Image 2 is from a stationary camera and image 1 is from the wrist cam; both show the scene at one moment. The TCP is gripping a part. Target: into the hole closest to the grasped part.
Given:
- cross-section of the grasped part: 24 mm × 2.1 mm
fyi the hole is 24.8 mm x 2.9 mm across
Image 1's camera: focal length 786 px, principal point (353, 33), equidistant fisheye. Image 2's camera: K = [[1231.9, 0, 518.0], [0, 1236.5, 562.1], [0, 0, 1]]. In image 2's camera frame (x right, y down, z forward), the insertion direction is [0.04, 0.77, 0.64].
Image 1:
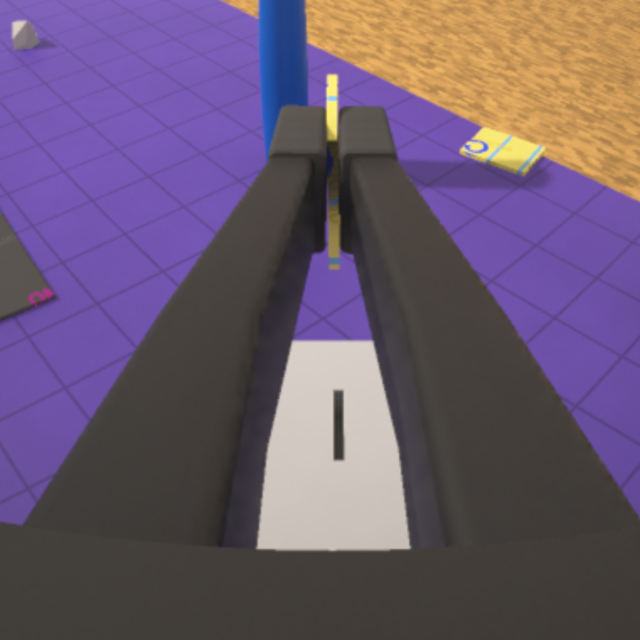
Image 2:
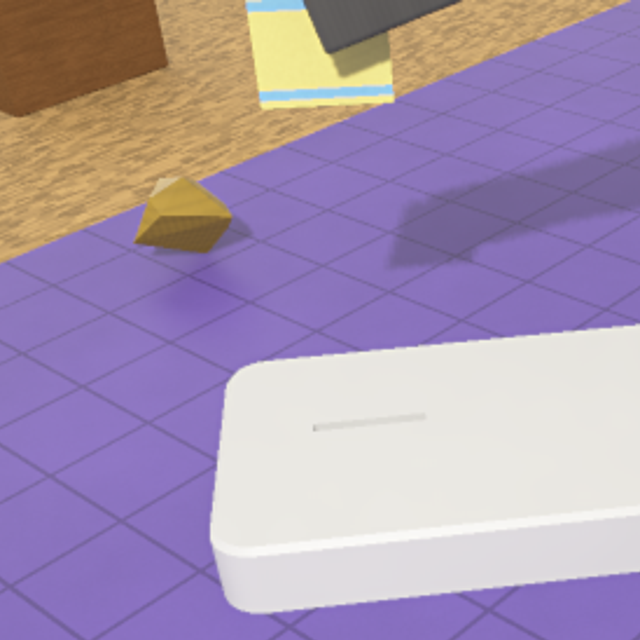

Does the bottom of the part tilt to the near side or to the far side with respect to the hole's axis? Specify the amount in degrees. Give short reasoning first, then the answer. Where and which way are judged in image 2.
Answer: If it were straight, the part would be seen about 71° from end-on
It's seen about 70° from end-on
Its back end leans 71 - 70 = 1° to the near side, so its bottom points to the far side
=> 1 deg to the far side

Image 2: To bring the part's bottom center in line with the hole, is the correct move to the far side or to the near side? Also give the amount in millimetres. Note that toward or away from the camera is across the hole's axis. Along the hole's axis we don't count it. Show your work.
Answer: Image 2: bottom at (327, 104), hole at (369, 422)
Image 1: bottom at (334, 231), hole at (338, 423)
Let g be the gap along the axis, d the offset away from image 2's camera, and s the offset to the right in image 2
s ≈ 0.4 mm
In image 2 it looks 57.9 mm out along the axis: 0.84 g + 0.54 d = 57.9
In image 1 it looks -0.9 mm across the axis (right is positive): 1.0 d + 0.05 s = -0.9
Solving: g = 69.5 mm, d = -0.9 mm
=> 0.9 mm to the far side
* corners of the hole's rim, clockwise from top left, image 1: (333, 389), (343, 389), (344, 460), (333, 460)
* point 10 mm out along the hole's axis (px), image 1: (338, 401)
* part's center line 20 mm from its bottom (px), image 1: (333, 156)
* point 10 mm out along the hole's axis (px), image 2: (364, 382)
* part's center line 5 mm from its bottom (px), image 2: (324, 76)
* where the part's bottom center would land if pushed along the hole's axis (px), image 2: (371, 424)
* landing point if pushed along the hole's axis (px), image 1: (335, 425)
